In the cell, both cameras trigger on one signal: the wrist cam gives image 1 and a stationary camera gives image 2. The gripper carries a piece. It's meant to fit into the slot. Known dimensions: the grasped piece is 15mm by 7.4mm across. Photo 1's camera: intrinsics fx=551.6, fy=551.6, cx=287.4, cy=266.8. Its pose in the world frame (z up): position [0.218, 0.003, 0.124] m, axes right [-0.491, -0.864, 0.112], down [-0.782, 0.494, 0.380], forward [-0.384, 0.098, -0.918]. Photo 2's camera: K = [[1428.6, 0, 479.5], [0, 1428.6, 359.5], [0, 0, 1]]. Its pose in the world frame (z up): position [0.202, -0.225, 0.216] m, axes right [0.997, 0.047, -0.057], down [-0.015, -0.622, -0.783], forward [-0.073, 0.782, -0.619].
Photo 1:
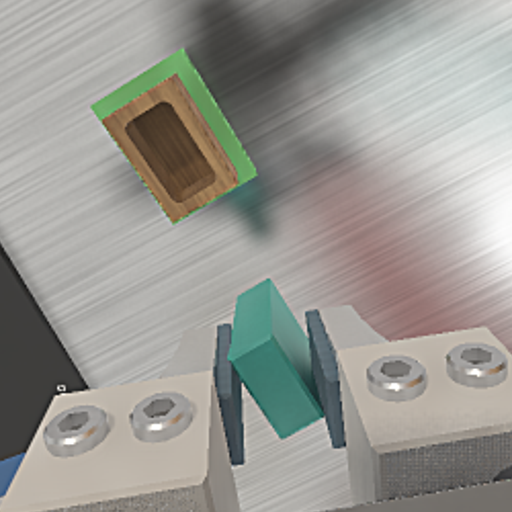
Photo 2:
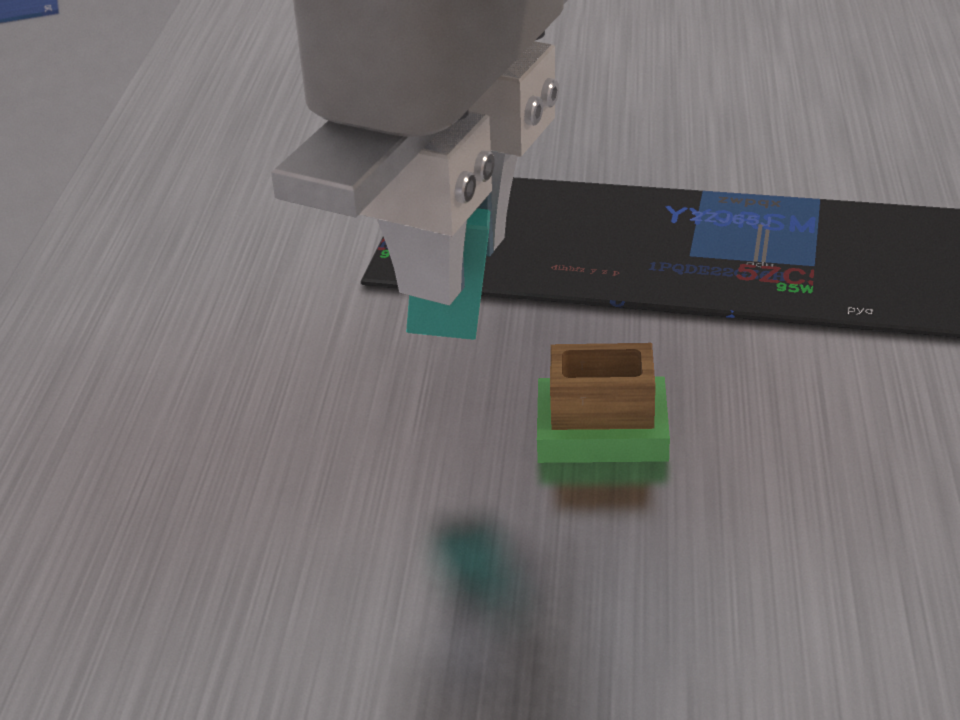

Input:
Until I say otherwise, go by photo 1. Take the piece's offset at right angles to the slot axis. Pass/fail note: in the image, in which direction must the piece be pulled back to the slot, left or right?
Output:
Left
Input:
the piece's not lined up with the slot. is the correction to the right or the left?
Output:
to the left
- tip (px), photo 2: (441,327)
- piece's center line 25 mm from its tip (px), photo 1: (276,376)
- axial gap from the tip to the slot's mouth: 11.1 mm
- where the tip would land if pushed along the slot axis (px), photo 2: (445,367)
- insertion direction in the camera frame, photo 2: [0.06, 0.78, 0.62]
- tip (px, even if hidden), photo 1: (273,318)
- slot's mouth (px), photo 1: (171,153)
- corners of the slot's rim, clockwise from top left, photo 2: (562,350), (640,349), (642,376), (562,377)
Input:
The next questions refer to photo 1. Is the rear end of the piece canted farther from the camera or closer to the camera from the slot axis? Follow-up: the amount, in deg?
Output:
closer, 8 degrees
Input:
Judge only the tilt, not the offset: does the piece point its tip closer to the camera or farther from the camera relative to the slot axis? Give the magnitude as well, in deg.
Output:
farther, 8 degrees
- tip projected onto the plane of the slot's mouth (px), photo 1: (268,293)
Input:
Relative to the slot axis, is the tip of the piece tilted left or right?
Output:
right
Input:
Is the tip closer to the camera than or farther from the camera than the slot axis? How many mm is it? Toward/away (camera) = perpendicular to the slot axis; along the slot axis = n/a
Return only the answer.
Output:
farther, 29.1 mm
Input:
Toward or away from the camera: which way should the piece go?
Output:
Toward the camera
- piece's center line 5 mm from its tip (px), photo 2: (443,309)
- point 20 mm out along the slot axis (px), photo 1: (161,179)
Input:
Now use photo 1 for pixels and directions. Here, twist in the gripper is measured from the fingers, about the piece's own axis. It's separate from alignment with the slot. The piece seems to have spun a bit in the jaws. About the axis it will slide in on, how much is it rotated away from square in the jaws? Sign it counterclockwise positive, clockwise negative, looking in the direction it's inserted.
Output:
23°
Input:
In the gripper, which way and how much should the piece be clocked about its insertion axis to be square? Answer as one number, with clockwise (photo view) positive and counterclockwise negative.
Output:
23°
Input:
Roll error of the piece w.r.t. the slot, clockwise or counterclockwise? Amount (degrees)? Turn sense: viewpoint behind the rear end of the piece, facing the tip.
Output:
0 degrees
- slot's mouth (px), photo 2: (601,363)
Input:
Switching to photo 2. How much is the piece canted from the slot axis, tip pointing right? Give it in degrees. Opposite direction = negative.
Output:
-9
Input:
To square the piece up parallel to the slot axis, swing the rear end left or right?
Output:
left
